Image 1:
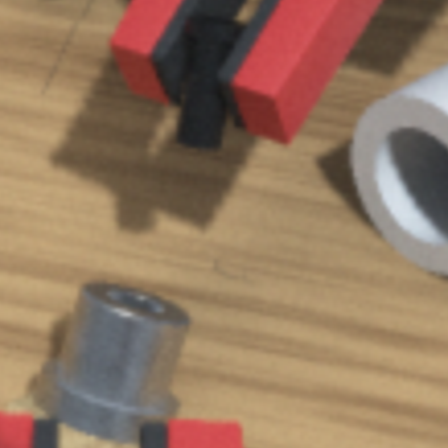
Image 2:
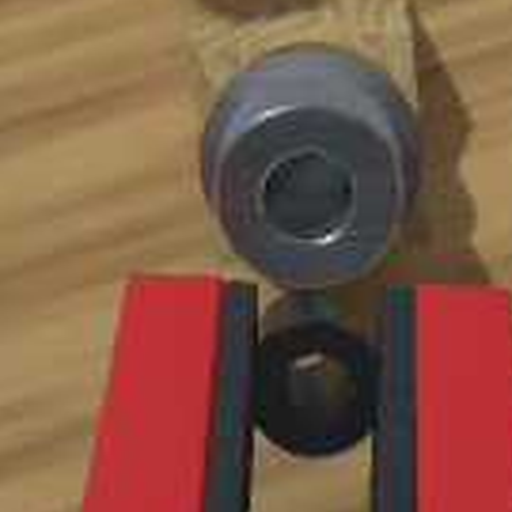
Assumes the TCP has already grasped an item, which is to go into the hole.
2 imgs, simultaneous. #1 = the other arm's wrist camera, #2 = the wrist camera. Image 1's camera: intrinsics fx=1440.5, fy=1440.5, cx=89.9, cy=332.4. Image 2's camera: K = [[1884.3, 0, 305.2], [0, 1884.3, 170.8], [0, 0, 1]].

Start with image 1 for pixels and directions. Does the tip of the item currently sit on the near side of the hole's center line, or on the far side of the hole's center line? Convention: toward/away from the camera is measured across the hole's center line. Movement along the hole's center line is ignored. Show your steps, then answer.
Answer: Image 1: tip at (197,144), hole at (136,301)
Image 2: tip at (301,335), hole at (308,197)
Let g be the gap along the axis, d the offset away from image 1's camera, and s the offset to the right in image 1
s ≈ 1.7 mm
In image 1 it looks 22.2 mm out along the axis: 0.97 g + 0.23 d = 22.2
In image 2 it looks 9.6 mm out along the axis: 0.26 g + 0.87 d + 0.43 s = 9.6
Solving: g = 22.0 mm, d = 3.6 mm
=> Far side

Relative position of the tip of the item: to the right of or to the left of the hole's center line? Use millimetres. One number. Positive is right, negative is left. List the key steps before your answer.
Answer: Tip at (197,144), hole at (136,301)
Gap along the axis ≈ 21.9 mm
Pushed straight in, it lands at (150,299)
Its miss has a component of 12.6 px right
Scale that way ≈ 7.43 px/mm
Offset = 12.6 / 7.43 = 1.7 mm
=> 1.7

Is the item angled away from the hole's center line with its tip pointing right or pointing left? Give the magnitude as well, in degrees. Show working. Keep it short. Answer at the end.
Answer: Tip at (197,144)
10 mm back along its center line: (211,69)
If it were straight, that would be at (220,70)
The difference has a component of 9.1 px left
At about 7.7 px/mm, that's 9.1 / 7.7 = 1.2 mm
Its rear end leans asin(1.2 / 10) = 7° that way, so its tip points right
=> Right, 7°

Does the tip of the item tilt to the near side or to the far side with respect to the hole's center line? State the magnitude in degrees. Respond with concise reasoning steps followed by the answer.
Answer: If it were straight, the item would be seen about 83° from end-on
It's seen about 79° from end-on
Its rear end leans 83 - 79 = 4° to the near side, so its tip points to the far side
=> Far side, 4°
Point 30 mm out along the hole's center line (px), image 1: (202,83)
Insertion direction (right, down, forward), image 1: [-0.27, 0.93, 0.26]
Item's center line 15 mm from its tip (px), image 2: (315,385)
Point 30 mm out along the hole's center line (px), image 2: (300,316)
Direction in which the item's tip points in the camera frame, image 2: [-0.06, -0.12, 0.99]
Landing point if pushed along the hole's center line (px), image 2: (306,246)
